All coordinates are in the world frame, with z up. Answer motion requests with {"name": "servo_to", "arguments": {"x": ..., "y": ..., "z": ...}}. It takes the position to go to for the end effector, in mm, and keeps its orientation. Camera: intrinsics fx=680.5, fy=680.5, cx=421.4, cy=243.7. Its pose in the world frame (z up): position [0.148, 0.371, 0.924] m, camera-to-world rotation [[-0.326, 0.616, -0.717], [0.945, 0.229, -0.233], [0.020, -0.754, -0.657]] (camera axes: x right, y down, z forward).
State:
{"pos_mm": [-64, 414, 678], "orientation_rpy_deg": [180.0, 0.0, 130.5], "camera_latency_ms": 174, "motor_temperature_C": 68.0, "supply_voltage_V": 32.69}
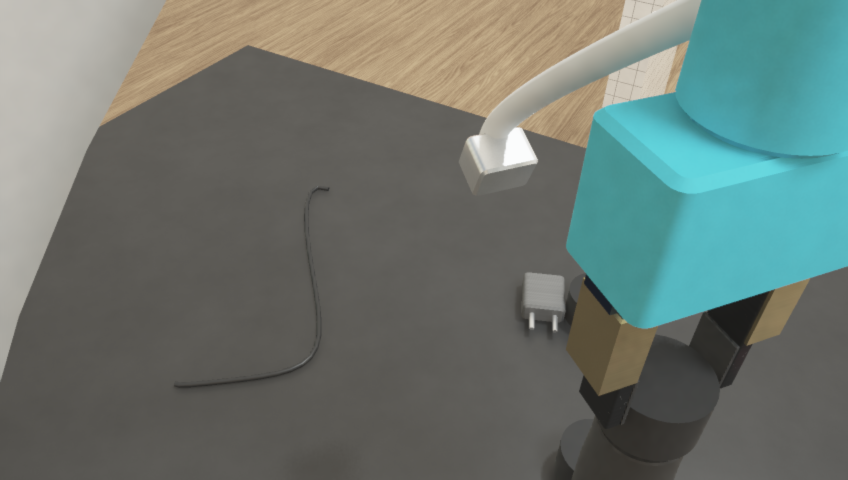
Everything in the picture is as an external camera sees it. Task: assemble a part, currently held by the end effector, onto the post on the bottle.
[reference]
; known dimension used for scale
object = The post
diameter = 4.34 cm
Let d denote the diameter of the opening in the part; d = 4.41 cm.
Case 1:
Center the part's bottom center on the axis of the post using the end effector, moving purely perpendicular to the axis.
{"name": "servo_to", "arguments": {"x": -64, "y": 414, "z": 678}}
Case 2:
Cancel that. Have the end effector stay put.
{"name": "servo_to", "arguments": {"x": -64, "y": 414, "z": 678}}
